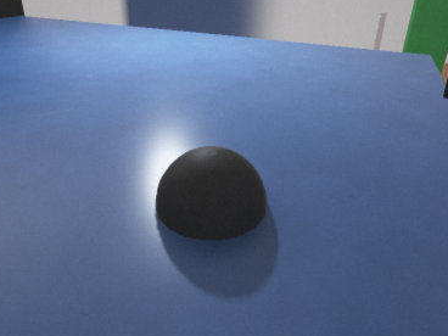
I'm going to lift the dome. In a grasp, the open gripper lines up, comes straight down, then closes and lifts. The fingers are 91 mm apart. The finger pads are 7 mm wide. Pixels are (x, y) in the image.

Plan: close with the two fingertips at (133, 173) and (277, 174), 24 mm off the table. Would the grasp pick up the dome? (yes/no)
no
